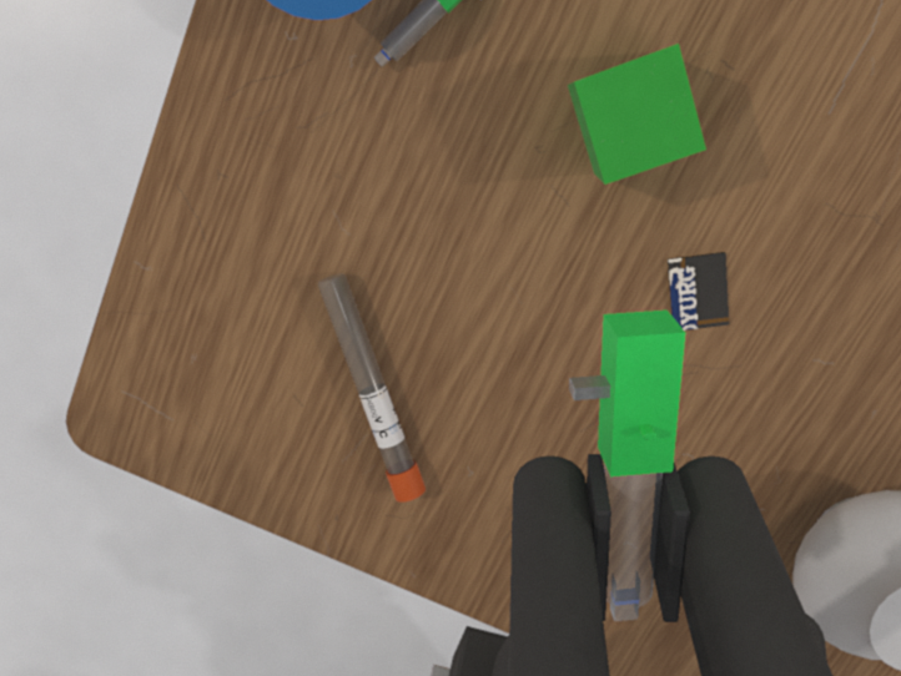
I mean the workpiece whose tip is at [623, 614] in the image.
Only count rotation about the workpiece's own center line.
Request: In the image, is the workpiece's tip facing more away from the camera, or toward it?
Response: Away
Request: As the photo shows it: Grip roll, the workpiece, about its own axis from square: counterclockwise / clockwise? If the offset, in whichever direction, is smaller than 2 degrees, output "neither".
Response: Counterclockwise
